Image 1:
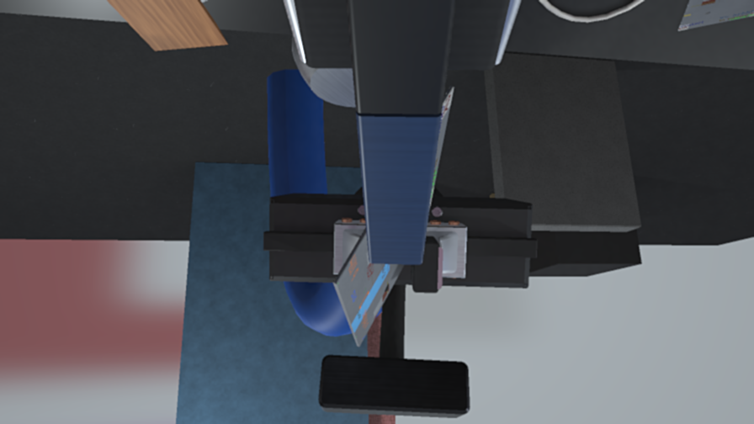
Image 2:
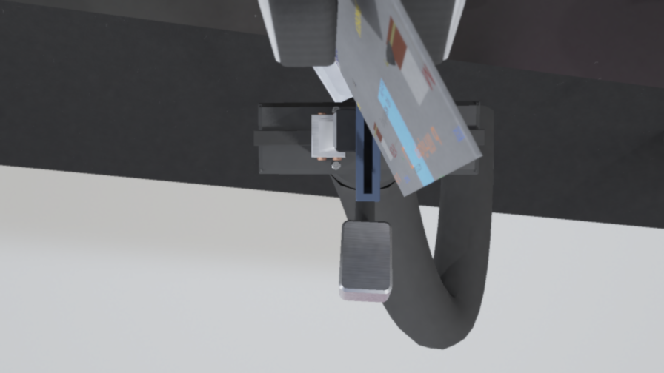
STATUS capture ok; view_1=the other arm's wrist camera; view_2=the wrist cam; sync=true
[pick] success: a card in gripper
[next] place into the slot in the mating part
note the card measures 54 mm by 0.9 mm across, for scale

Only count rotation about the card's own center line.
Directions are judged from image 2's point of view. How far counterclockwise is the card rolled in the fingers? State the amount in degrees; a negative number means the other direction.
27

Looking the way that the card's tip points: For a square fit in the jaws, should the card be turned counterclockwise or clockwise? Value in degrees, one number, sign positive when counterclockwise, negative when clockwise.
-27

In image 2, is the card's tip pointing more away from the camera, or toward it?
away
